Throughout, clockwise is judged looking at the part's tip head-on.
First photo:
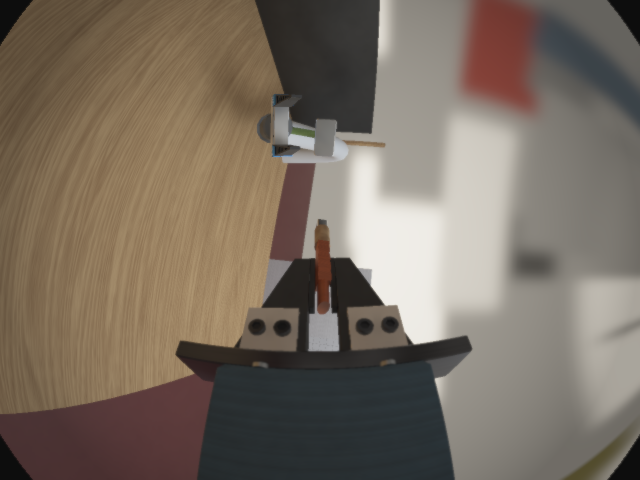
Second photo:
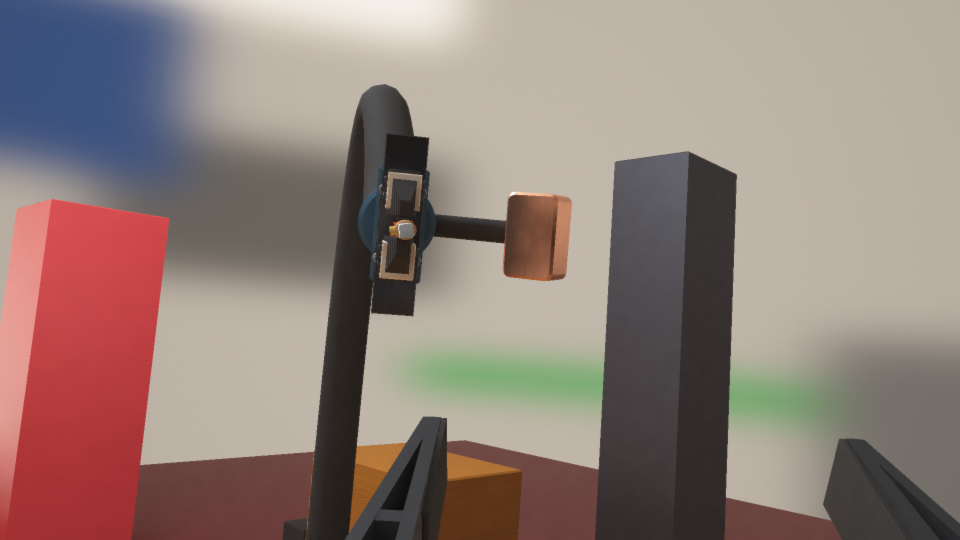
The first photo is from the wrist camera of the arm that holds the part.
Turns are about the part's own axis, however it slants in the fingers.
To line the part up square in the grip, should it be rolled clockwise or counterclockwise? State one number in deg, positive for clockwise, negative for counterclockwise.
12

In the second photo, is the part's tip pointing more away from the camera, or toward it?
toward
